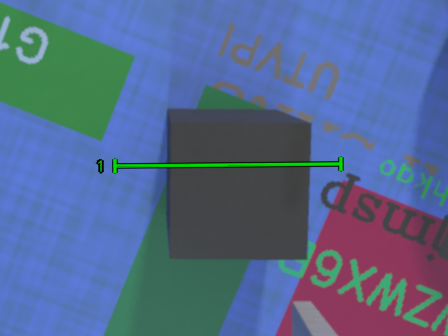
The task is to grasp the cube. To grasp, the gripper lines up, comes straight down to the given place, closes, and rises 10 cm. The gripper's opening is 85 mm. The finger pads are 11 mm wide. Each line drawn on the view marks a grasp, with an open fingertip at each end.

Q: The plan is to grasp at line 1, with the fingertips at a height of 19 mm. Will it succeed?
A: Yes
